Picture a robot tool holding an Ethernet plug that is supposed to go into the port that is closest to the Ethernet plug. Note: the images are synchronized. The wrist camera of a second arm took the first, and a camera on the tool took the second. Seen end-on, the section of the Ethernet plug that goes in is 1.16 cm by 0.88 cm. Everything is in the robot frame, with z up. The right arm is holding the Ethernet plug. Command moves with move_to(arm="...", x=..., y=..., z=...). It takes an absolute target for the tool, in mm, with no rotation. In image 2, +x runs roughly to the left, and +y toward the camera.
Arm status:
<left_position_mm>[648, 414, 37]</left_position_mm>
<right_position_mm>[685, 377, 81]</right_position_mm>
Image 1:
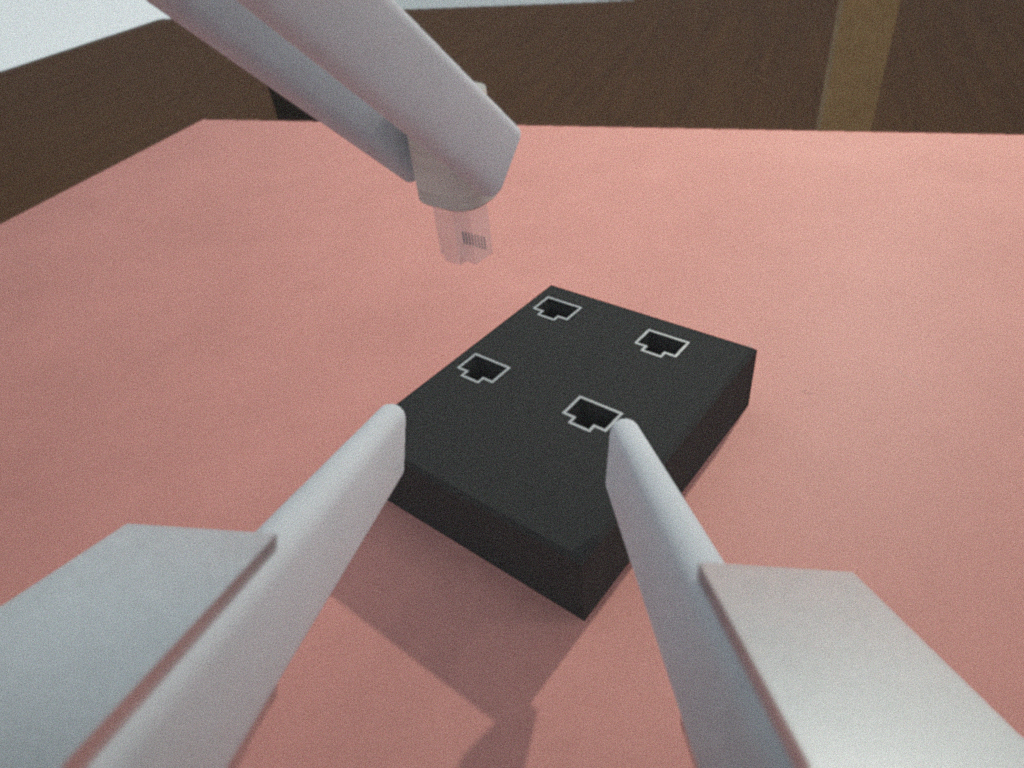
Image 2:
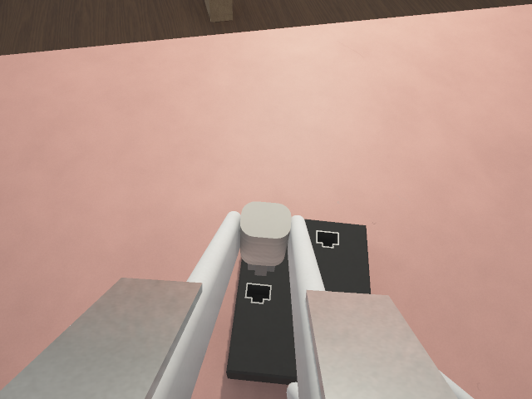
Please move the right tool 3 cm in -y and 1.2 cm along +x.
move_to(arm="right", x=697, y=347, z=81)
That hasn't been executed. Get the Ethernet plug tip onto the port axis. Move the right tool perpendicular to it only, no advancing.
move_to(arm="right", x=685, y=377, z=81)
